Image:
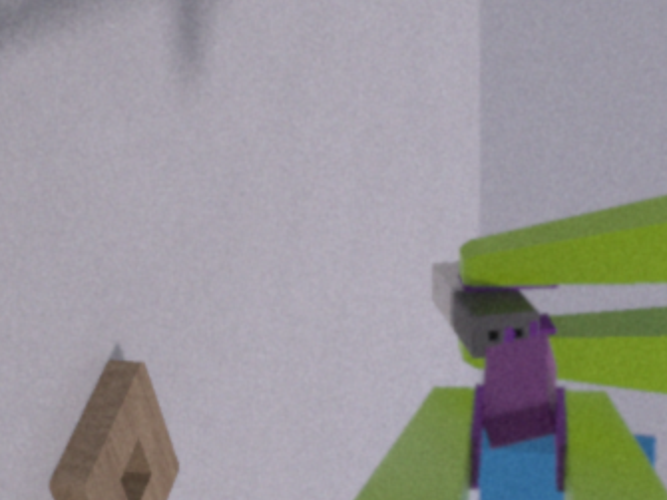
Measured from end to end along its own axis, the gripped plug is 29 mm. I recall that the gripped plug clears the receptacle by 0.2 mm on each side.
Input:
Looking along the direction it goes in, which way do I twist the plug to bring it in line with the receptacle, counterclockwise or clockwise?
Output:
Twist it 17° clockwise.
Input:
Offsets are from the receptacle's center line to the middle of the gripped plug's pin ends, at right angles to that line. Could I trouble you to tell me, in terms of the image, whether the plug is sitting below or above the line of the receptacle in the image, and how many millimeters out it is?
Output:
Above, 4.1 mm
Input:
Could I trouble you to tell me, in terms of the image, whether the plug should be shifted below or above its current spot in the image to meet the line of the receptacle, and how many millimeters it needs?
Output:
Below, 4.1 mm
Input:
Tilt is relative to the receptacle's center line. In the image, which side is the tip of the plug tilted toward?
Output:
Right
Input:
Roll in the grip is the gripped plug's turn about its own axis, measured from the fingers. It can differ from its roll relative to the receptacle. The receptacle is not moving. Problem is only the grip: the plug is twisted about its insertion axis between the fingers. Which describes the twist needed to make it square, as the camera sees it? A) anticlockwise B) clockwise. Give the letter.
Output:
B
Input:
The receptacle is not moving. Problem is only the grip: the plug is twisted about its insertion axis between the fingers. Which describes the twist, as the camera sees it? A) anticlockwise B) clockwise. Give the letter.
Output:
A
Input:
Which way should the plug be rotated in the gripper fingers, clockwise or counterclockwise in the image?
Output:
Clockwise
